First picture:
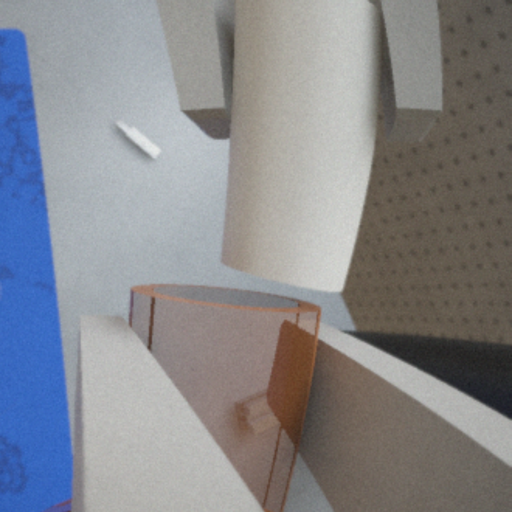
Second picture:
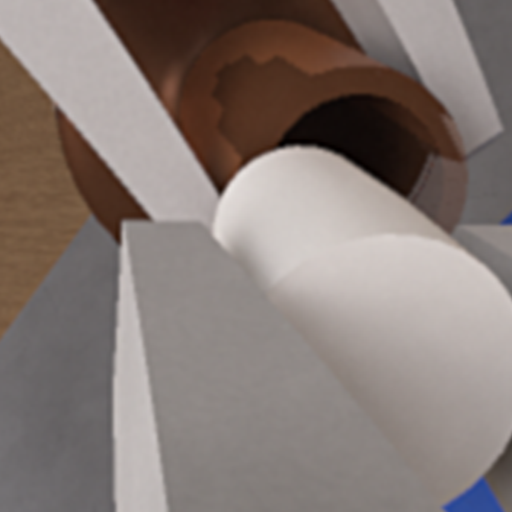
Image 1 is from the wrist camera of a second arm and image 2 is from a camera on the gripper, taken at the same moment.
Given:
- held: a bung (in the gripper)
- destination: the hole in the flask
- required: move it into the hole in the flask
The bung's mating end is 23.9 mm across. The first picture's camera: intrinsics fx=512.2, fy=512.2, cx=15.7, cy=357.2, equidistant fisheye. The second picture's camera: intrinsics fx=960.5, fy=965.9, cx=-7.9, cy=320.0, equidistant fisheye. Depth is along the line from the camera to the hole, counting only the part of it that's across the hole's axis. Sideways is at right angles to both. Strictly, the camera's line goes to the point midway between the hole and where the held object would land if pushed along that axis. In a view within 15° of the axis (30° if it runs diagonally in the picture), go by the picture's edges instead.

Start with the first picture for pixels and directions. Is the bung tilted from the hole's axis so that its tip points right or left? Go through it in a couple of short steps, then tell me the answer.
Tip at (281, 274)
30 mm back along its center line: (305, 95)
If it were straight, that would be at (286, 95)
The difference has a component of 19.0 px right
At about 5.94 px/mm, that's 19.0 / 5.94 = 3.2 mm
Its rear end leans asin(3.2 / 30) = 6° that way, so its tip points left
Final answer: Left

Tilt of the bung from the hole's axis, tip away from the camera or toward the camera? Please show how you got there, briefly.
If it were straight, the bung would be seen about 87° from end-on
It's seen about 84° from end-on
Its rear end leans 87 - 84 = 3° toward the camera, so its tip points away from the camera
Final answer: Away
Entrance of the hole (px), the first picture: (226, 295)
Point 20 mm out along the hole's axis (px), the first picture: (232, 171)
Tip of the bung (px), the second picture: (299, 232)
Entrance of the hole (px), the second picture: (356, 189)
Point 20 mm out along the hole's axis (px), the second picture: (413, 243)
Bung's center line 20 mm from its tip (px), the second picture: (328, 286)
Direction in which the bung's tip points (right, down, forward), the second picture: [0.15, -0.36, 0.92]
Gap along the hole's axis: 4.2 mm
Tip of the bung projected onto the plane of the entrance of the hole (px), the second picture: (290, 221)
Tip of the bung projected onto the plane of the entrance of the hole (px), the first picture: (279, 300)

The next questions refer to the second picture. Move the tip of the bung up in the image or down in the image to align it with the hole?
Up

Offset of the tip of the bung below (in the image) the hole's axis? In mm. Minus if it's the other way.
4.5
